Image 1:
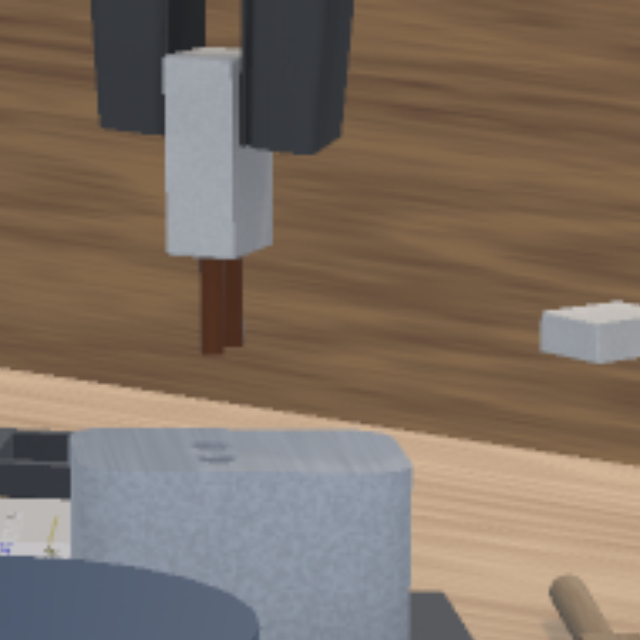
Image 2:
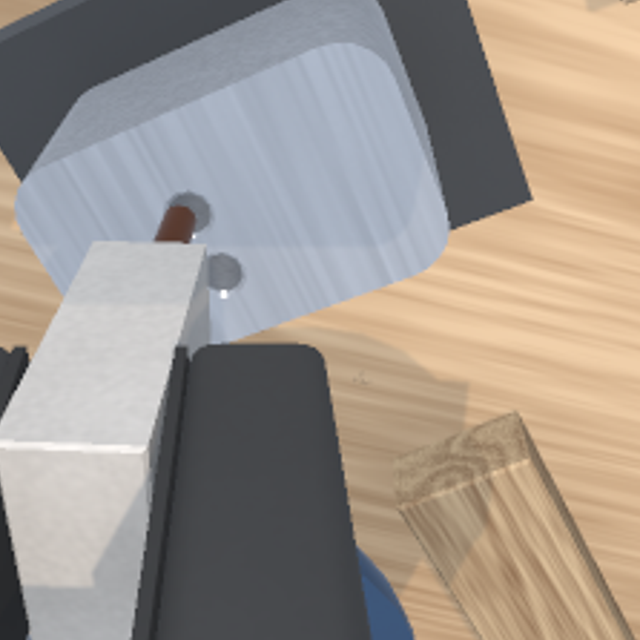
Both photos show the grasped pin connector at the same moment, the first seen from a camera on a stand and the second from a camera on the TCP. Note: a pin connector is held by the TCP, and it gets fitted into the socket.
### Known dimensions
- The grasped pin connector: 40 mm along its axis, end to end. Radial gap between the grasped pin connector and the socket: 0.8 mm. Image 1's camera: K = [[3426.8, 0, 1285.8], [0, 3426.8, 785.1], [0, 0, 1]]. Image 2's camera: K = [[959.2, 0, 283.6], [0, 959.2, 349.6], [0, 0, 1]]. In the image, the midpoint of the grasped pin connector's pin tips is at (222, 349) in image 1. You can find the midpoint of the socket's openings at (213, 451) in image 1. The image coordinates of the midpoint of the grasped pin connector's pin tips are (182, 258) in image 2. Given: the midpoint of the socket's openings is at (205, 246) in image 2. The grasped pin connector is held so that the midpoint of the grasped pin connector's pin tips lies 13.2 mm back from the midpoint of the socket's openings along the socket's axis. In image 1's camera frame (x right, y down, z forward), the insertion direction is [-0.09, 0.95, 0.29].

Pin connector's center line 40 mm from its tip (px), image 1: (218, 53)
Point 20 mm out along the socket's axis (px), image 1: (213, 307)
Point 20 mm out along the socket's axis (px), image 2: (182, 344)
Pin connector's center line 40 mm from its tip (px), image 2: (84, 556)
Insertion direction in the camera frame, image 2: [0.04, -0.55, 0.84]
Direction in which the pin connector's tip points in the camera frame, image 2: [0.06, -0.53, 0.84]
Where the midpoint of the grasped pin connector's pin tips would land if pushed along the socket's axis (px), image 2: (198, 201)
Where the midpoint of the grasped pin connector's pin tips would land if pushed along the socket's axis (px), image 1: (222, 443)
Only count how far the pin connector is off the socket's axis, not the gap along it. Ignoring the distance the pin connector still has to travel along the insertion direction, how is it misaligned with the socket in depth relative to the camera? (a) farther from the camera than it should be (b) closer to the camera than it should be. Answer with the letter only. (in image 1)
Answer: a
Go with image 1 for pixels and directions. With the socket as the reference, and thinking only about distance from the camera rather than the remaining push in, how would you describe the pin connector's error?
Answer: Further from the camera than the target
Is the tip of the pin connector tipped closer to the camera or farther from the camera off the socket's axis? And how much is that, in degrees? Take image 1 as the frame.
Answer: Closer, 1°
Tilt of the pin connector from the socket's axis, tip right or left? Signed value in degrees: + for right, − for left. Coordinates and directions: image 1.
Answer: 1
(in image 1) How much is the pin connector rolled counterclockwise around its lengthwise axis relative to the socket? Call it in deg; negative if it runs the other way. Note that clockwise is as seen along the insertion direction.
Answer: -24
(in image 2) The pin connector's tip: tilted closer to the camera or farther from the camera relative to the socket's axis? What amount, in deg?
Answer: Farther, 1°
